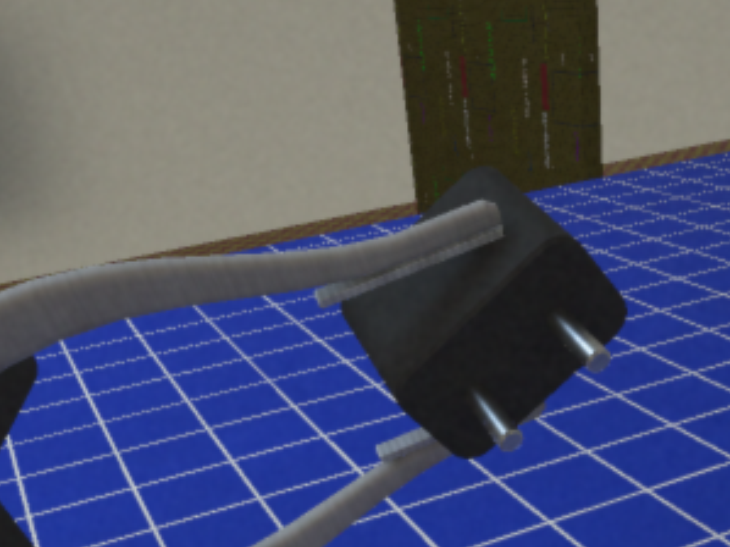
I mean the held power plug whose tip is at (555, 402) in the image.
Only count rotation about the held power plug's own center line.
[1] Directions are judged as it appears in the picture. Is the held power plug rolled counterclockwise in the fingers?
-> yes

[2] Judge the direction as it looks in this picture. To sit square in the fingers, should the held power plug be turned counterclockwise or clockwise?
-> clockwise

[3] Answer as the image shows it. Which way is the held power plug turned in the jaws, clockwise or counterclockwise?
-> counterclockwise

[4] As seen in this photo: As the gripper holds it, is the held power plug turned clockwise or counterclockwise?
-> counterclockwise
